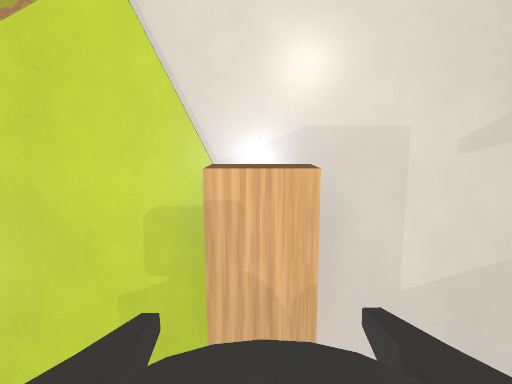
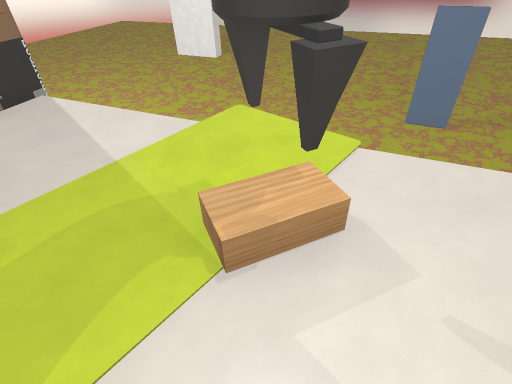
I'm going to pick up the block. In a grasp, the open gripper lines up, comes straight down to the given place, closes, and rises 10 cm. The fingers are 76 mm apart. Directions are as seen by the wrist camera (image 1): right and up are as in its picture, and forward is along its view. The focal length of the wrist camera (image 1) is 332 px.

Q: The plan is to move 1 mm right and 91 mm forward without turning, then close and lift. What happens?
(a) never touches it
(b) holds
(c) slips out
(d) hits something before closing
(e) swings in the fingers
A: b

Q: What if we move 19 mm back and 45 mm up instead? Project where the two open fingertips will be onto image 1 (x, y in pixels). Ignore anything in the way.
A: (142, 203) and (381, 197)
